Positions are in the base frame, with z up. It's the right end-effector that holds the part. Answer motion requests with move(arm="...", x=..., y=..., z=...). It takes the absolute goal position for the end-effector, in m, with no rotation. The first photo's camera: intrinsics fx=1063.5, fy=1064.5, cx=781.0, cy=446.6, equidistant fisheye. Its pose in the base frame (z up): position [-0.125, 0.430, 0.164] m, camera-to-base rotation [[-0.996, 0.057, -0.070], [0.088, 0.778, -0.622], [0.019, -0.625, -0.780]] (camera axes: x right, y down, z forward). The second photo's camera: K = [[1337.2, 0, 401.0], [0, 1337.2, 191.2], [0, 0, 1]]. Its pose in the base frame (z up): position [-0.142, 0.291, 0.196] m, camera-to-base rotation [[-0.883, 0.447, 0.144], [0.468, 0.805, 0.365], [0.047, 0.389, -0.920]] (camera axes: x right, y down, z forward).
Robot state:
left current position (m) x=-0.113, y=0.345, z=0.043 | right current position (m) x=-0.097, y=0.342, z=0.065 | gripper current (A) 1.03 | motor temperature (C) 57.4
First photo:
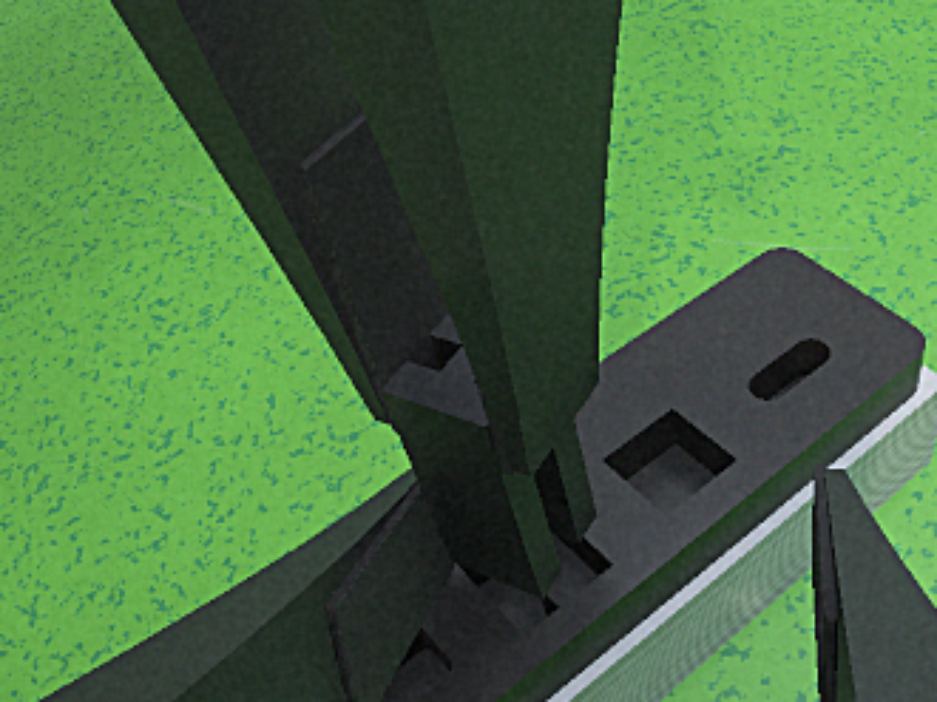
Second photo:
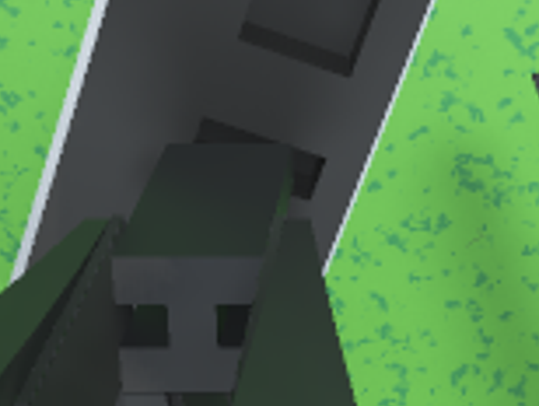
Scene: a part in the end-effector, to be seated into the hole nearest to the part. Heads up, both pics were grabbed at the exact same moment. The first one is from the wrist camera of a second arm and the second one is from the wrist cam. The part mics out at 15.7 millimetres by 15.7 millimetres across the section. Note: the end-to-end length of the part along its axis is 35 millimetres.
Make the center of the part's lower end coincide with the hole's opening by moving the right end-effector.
move(arm="right", x=-0.098, y=0.343, z=0.060)
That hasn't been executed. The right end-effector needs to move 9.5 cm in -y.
move(arm="right", x=-0.097, y=0.247, z=0.065)
